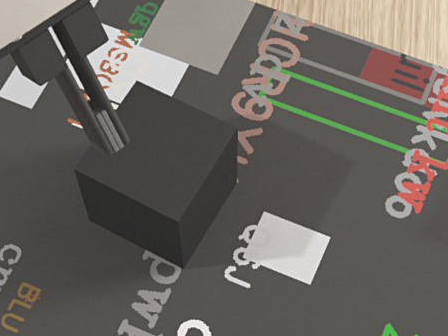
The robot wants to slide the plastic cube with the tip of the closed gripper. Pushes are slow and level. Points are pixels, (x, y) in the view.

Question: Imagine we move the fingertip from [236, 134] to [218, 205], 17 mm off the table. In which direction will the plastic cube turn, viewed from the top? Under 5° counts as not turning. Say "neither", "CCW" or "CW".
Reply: CW
